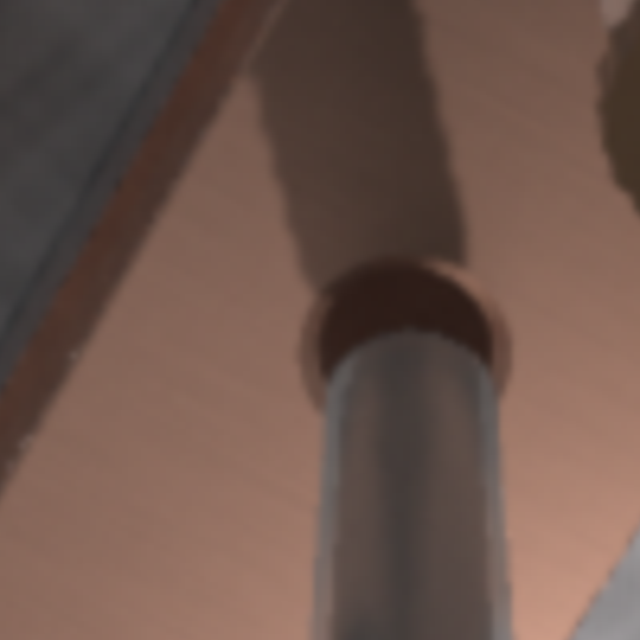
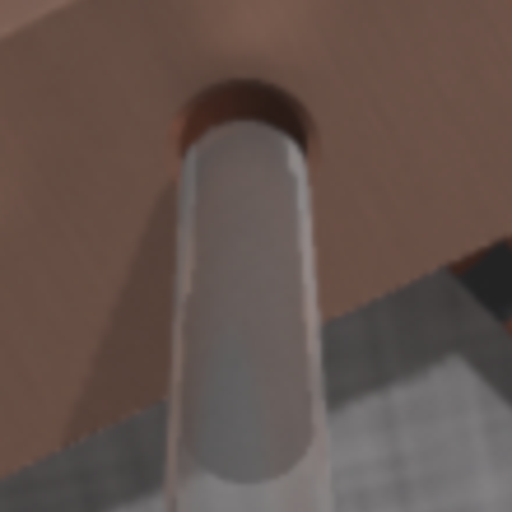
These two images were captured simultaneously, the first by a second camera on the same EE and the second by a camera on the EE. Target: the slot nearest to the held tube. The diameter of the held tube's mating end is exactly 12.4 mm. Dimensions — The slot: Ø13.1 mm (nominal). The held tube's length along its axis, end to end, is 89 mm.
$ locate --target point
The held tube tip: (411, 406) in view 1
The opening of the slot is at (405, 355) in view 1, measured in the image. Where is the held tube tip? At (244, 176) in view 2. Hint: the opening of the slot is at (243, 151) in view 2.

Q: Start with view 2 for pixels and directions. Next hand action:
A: Move the held tube 0.08 cm farther from the camera. Then push it straight in.
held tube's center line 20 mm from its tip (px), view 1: (411, 523)
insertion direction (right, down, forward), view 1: [0.01, -0.29, 0.96]
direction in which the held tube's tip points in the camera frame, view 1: [0.01, -0.29, 0.96]
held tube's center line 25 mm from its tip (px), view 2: (245, 289)
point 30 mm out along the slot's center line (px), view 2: (245, 281)
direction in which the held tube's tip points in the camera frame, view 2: [0.00, -0.31, 0.95]
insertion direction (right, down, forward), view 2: [0.00, -0.31, 0.95]
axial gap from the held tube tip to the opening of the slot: 0.82 cm
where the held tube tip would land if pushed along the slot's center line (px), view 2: (243, 144)
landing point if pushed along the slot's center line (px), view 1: (411, 364)
